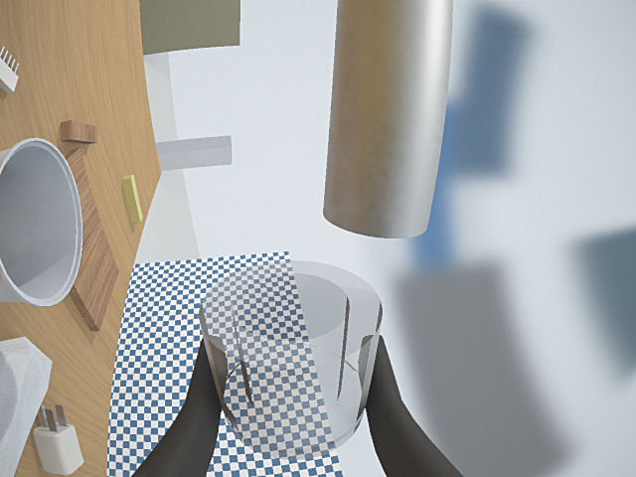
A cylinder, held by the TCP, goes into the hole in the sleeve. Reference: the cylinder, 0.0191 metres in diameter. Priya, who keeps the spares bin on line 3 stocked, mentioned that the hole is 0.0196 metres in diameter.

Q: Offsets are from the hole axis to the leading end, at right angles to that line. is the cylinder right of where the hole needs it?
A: yes

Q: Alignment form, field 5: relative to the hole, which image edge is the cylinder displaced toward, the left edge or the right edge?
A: Right edge

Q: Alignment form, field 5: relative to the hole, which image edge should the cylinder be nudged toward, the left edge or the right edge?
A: Left edge

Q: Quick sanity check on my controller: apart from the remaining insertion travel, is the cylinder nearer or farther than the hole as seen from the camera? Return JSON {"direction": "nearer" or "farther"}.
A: {"direction": "farther"}

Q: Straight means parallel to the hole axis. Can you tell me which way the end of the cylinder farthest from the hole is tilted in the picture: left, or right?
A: Right
